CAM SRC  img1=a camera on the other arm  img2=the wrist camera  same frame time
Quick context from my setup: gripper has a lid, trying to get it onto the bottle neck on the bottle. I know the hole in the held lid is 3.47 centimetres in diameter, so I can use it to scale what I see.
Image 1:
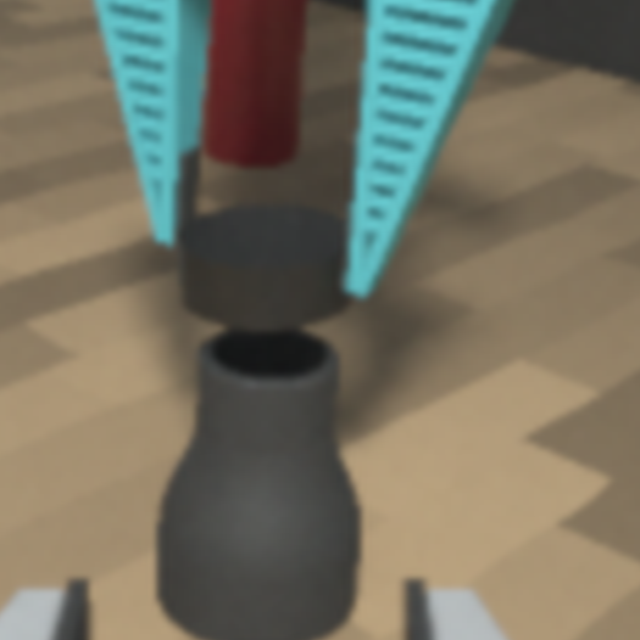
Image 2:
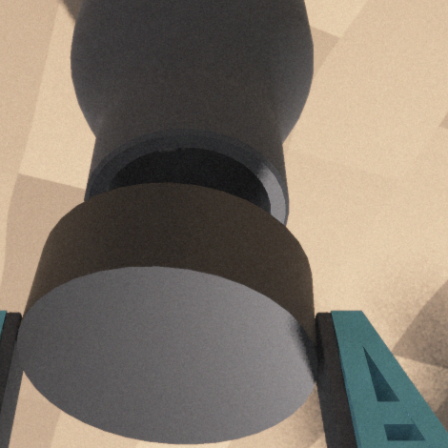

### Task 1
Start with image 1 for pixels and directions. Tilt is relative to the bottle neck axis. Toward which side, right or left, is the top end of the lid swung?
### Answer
left
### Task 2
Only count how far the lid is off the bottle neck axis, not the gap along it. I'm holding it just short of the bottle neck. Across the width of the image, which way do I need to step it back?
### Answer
To the right.
